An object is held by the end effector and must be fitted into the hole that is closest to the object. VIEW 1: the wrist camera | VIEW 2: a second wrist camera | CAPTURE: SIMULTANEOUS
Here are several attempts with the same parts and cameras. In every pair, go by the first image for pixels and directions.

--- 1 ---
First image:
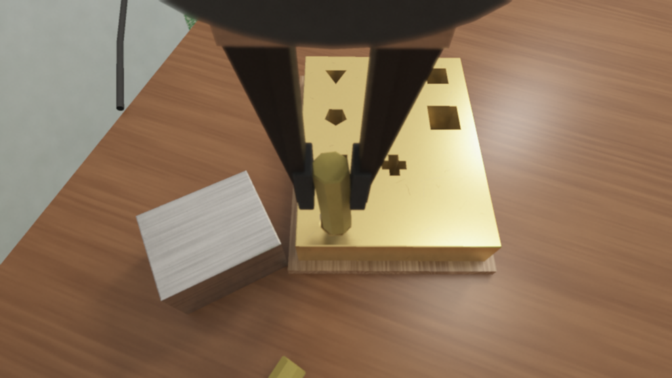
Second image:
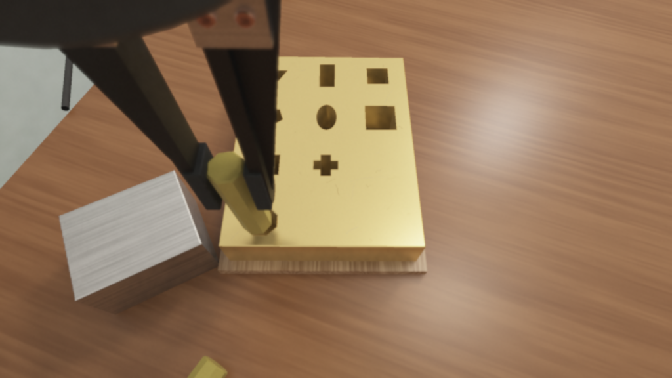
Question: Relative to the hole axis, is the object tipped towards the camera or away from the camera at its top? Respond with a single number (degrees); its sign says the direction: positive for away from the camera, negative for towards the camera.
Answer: 0
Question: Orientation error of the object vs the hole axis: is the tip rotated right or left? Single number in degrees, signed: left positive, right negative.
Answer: -4
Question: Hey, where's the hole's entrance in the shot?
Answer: (335, 220)
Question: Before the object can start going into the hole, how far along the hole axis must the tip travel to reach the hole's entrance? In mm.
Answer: 11.7 mm

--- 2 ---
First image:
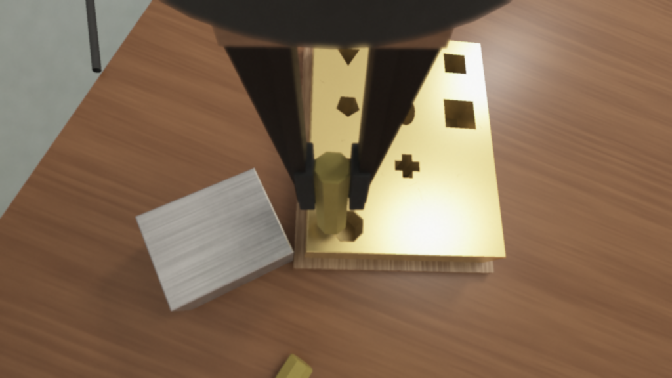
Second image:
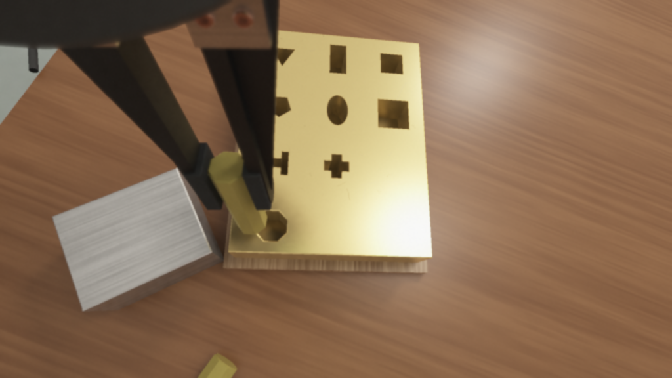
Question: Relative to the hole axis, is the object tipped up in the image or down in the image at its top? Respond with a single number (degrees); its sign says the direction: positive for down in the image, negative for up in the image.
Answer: -11
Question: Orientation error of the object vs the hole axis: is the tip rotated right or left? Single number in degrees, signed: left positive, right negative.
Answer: -6
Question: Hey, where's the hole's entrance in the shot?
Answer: (347, 225)
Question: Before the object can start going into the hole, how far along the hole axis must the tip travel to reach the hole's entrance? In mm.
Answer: 8.1 mm
